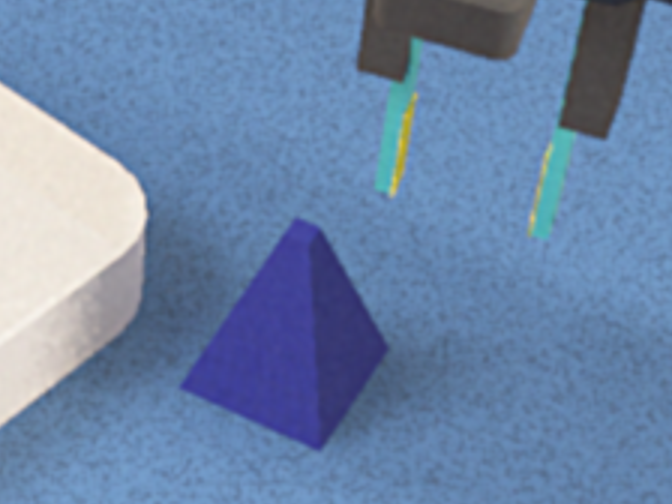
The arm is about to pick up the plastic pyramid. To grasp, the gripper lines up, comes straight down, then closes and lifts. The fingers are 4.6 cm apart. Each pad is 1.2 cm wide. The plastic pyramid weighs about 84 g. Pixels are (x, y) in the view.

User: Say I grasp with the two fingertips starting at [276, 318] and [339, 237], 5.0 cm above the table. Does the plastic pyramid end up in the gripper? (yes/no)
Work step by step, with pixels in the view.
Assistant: Way in: clear.
The fingers overlap it by 2.1 cm from their tips.
Width at the pads: 2.3 cm
Once gripped, the pads press on it about 20° from head-on.
Weight: about 84 g
Center of mass: [290, 329], 0.5 cm horizontally from the middle of where it's gripped
The pads can hold that.
Answer: yes
